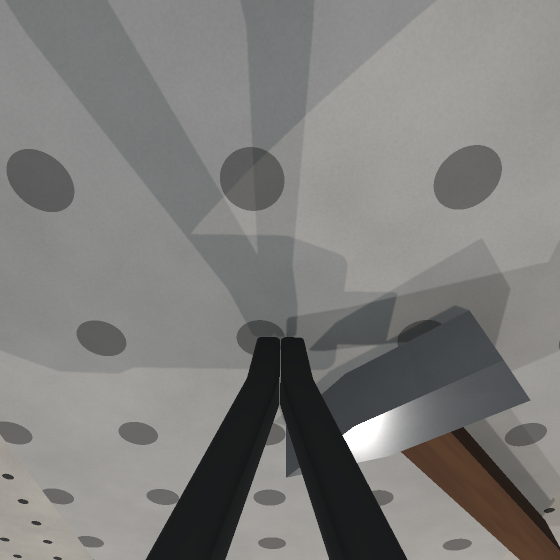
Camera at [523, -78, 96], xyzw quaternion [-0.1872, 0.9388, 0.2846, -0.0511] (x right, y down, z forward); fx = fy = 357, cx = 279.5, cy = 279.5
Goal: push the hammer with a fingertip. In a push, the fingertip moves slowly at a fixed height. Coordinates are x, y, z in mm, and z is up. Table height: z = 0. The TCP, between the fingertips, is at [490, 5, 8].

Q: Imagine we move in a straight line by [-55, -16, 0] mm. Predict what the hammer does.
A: It slides, and turns clockwise by about 20° (seen from above).

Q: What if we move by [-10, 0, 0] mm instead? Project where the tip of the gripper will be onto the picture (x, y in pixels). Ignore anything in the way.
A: [305, 362]

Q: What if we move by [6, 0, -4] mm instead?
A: [263, 340]

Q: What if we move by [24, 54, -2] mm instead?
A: [176, 419]

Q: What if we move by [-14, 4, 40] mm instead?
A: [322, 488]
